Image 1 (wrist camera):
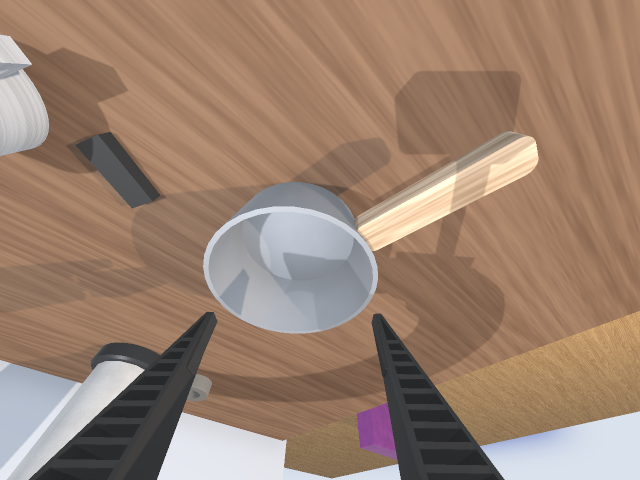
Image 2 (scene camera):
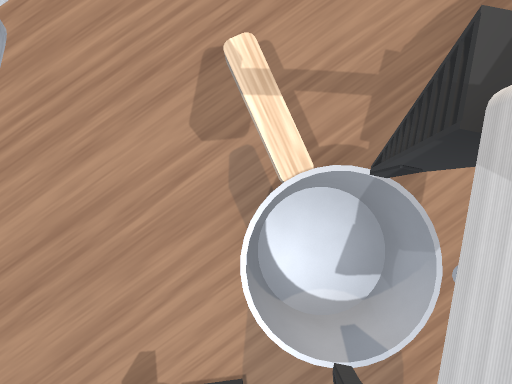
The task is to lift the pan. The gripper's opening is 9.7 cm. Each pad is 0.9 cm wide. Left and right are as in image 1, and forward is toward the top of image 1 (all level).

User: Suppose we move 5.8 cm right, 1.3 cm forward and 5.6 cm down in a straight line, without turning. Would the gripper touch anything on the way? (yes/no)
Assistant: no
